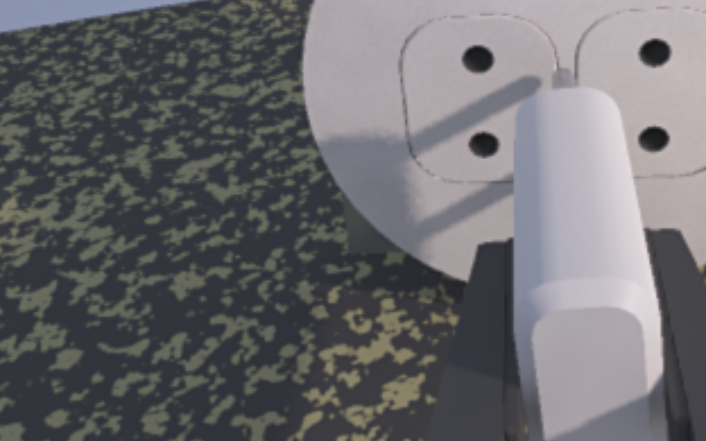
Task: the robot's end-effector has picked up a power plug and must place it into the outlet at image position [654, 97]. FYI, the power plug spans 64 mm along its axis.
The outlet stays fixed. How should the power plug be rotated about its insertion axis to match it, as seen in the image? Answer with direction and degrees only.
clockwise 3 degrees
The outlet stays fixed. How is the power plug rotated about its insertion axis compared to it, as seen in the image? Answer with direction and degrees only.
counterclockwise 3 degrees
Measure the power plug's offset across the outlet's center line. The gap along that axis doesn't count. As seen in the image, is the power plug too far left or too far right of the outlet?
Too far left
